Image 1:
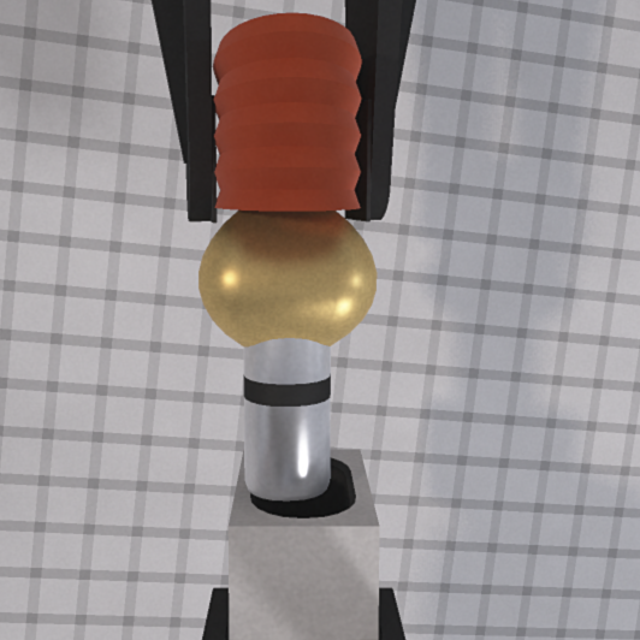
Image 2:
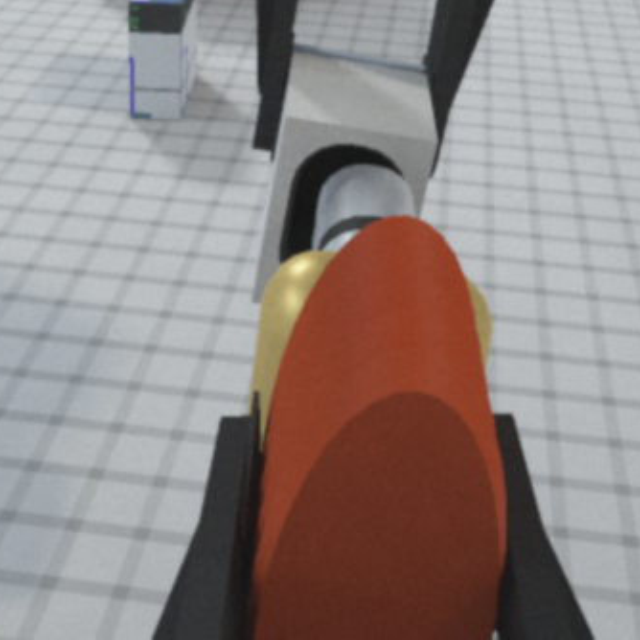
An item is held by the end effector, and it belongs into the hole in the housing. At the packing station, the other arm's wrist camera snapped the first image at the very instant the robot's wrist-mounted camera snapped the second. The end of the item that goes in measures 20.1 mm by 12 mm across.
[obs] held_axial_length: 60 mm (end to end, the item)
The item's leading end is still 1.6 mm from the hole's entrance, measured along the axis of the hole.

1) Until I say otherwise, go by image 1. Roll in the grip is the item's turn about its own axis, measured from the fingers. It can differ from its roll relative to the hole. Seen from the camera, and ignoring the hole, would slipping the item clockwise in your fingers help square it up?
No
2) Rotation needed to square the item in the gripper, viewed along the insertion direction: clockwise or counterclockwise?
Counterclockwise
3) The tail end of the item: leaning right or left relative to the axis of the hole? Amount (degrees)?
0 degrees
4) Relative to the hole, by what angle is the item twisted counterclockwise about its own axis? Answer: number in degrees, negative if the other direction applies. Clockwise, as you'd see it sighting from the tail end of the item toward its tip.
3
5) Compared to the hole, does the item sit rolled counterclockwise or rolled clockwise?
counterclockwise
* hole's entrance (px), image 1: (302, 482)
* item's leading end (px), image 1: (286, 472)
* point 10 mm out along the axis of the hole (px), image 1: (302, 417)
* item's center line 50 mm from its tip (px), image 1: (285, 128)
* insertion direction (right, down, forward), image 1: [0.00, 0.99, 0.11]
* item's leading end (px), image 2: (361, 231)
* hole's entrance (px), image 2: (342, 224)
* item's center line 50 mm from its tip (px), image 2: (369, 542)
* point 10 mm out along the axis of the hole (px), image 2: (341, 267)
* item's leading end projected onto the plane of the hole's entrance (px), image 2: (361, 225)
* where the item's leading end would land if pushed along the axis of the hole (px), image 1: (286, 483)
